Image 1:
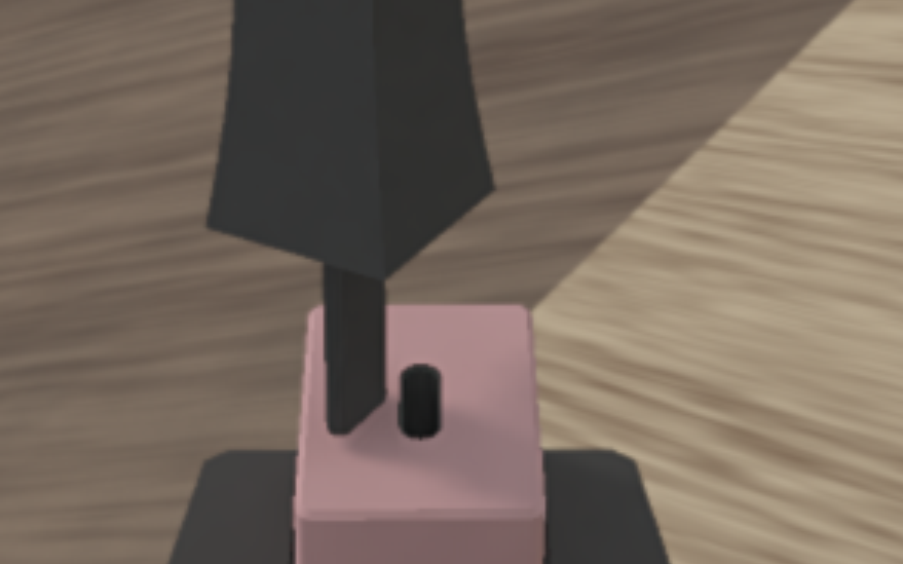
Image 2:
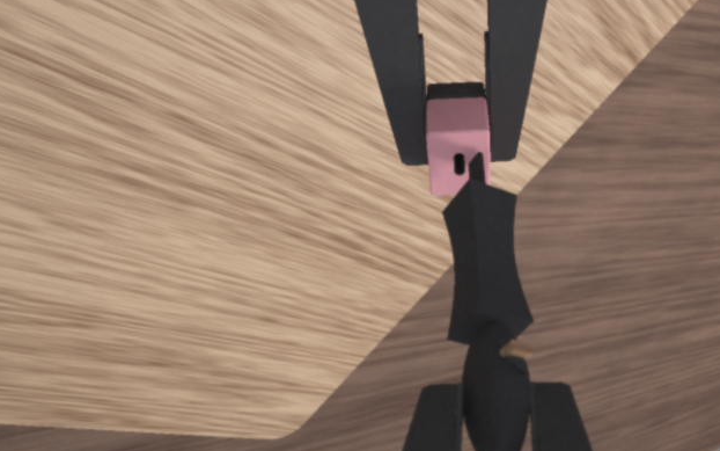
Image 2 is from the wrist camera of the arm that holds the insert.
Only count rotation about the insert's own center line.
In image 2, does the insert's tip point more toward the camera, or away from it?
away

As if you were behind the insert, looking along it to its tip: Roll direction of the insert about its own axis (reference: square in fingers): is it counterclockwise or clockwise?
clockwise

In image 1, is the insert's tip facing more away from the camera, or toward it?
away

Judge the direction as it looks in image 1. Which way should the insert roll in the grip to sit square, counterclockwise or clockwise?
counterclockwise
